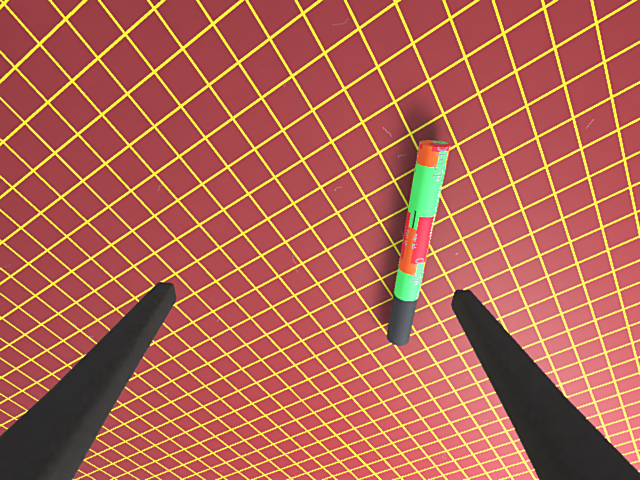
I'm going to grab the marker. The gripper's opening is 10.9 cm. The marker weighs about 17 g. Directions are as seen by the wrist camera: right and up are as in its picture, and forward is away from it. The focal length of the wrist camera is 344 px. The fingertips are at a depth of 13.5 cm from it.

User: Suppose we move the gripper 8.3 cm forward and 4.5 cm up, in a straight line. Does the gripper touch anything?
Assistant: Yes.

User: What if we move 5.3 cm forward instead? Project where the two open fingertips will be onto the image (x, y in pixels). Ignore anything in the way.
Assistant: (216, 276) and (415, 281)

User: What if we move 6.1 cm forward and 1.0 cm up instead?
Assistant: (220, 258) and (411, 263)

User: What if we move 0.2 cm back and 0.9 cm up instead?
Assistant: (172, 269) and (454, 276)
